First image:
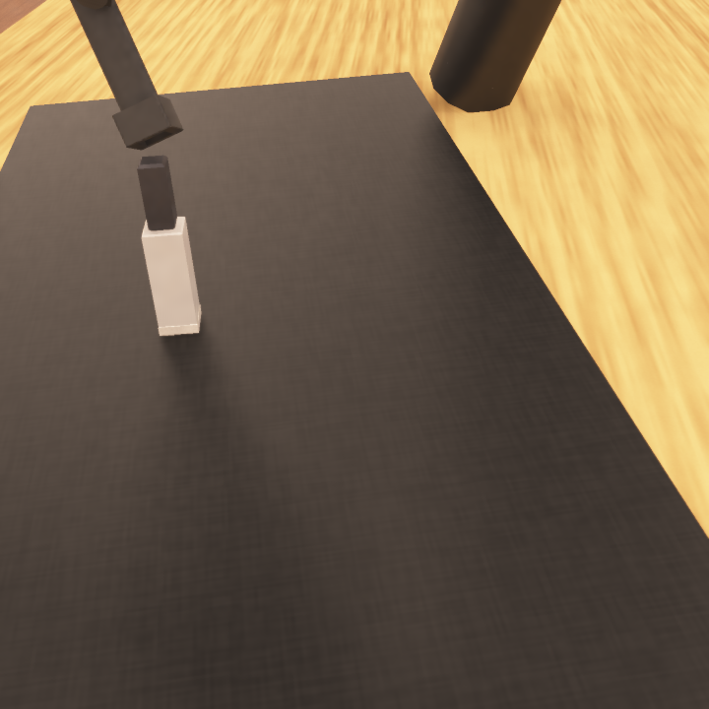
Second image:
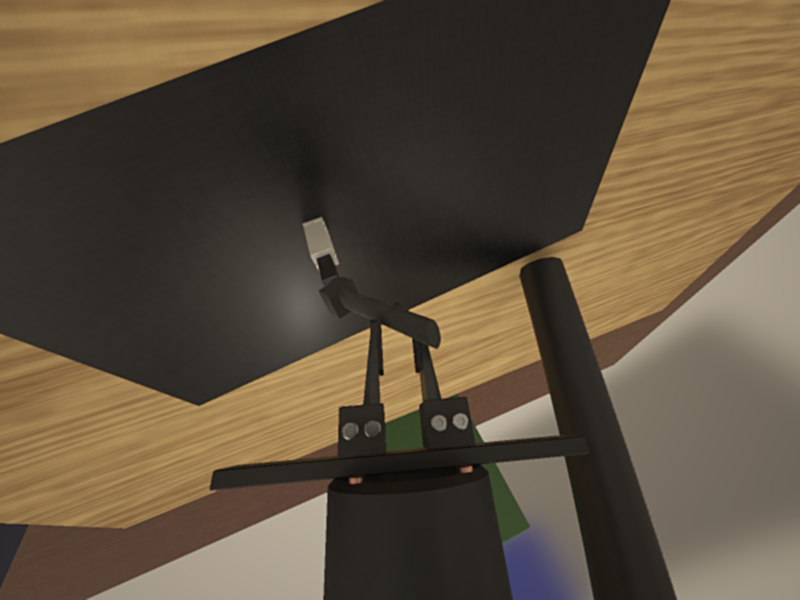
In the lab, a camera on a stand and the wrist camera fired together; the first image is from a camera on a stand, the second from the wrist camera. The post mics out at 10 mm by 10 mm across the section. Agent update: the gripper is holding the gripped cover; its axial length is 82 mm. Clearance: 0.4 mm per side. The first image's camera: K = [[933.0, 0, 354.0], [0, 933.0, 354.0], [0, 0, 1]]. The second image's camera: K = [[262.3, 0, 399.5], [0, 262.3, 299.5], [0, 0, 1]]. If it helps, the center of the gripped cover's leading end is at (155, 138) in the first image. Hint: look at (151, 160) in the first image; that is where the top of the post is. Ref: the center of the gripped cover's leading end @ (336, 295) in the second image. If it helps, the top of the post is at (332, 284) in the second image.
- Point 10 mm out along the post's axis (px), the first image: (147, 133)
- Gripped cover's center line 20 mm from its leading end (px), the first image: (131, 85)
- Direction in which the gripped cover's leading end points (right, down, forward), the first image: [0.40, 0.91, 0.11]
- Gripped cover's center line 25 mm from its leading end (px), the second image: (357, 303)
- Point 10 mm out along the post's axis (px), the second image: (335, 294)
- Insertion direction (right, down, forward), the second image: [-0.35, -0.68, 0.64]
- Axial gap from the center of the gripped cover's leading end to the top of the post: 7.7 mm
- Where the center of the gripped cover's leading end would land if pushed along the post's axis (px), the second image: (334, 287)
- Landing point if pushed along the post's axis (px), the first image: (159, 159)
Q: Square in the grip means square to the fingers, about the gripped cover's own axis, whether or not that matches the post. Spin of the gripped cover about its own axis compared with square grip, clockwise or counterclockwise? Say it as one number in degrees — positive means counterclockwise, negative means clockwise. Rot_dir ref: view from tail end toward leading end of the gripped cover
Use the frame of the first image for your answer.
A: 21.0
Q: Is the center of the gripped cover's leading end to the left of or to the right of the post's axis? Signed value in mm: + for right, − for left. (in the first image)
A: 2.7
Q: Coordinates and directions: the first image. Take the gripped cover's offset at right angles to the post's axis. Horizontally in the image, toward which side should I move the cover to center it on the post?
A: The left.
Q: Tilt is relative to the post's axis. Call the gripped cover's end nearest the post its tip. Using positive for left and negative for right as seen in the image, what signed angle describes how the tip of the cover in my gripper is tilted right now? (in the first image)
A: -14.9°
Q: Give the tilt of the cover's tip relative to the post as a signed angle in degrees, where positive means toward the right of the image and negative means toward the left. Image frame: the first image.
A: +14.9°
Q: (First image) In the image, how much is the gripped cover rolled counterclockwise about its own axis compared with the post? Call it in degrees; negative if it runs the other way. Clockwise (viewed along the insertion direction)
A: -3.4
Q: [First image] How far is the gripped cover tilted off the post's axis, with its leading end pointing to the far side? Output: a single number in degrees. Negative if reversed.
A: -29.9
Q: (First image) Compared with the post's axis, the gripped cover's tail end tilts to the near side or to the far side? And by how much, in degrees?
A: 29.9° to the far side
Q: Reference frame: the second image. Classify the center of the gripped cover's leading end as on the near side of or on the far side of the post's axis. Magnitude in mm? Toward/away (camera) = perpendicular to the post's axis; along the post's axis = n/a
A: 2.7 mm to the far side
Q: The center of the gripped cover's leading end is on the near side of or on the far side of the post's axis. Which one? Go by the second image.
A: Far side
